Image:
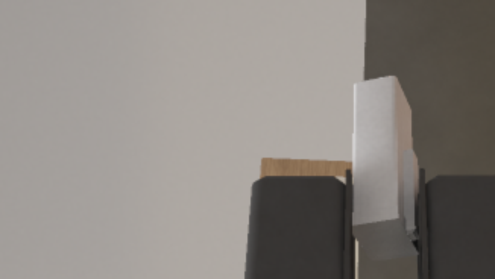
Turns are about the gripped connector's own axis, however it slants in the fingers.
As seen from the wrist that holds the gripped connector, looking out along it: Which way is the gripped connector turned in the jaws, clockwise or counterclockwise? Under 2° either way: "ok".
counterclockwise
